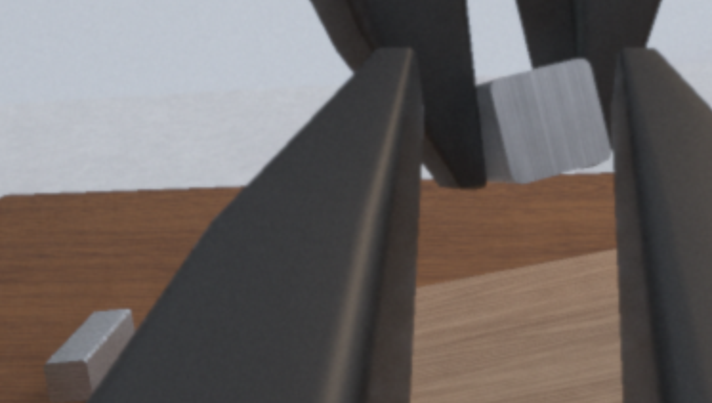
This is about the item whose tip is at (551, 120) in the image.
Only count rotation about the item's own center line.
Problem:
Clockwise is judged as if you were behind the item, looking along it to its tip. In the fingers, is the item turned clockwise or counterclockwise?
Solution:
clockwise
